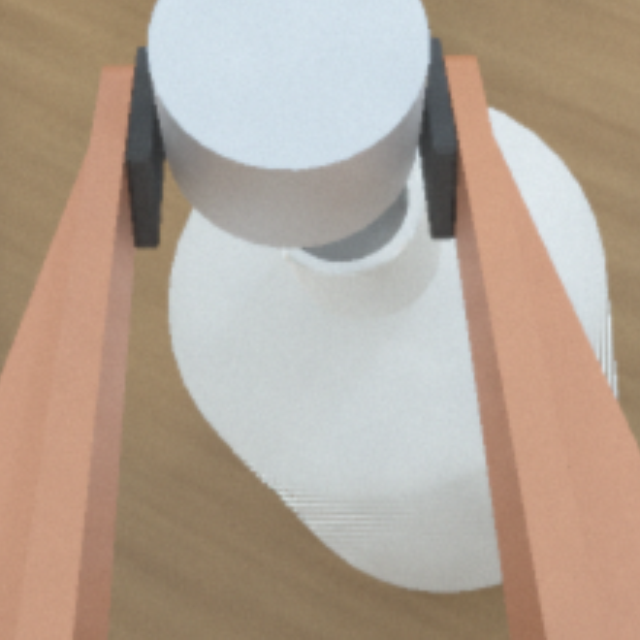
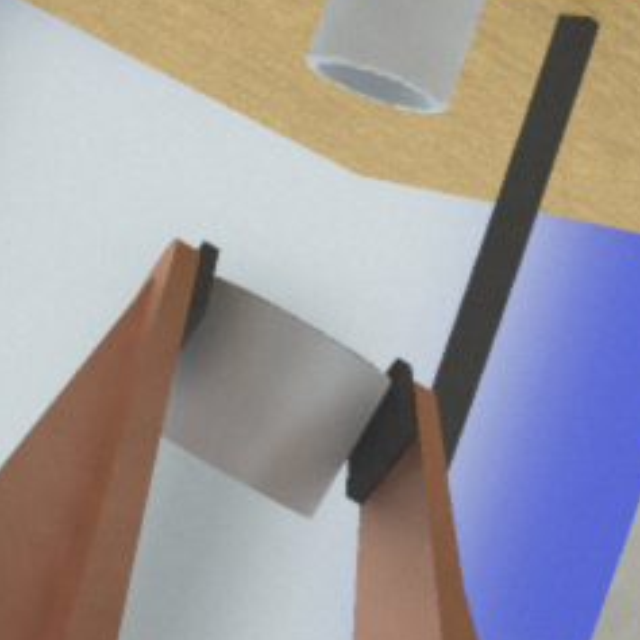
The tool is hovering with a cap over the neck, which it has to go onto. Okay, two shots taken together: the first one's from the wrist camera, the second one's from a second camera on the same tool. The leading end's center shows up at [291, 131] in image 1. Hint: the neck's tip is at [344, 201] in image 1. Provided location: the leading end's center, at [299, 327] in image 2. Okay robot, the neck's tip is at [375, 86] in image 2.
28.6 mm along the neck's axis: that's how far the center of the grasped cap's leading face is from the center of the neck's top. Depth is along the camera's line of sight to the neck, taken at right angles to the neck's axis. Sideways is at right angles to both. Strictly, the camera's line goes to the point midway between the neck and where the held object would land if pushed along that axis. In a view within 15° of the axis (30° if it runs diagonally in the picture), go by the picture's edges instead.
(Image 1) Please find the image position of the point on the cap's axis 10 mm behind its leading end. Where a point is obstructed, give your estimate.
[289, 81]
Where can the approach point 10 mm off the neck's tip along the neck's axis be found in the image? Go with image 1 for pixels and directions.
[327, 164]
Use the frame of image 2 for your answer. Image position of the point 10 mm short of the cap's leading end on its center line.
[252, 407]
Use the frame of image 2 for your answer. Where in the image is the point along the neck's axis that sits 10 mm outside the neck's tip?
[345, 169]
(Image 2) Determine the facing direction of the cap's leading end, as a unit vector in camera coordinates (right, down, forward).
[0.49, -0.84, 0.21]
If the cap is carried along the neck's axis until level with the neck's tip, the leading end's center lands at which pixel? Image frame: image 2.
[387, 82]
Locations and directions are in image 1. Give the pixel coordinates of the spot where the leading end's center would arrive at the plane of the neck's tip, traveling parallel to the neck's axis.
[345, 244]
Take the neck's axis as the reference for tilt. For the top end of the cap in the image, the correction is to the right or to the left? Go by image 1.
left
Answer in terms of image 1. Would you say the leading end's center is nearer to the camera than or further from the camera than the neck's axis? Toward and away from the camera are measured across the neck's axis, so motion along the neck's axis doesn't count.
Nearer
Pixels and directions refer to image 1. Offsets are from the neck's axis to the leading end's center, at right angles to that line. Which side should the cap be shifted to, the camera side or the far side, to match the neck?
The far side, 4.6 mm.
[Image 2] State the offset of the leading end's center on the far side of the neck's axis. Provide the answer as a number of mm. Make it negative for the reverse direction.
-4.8
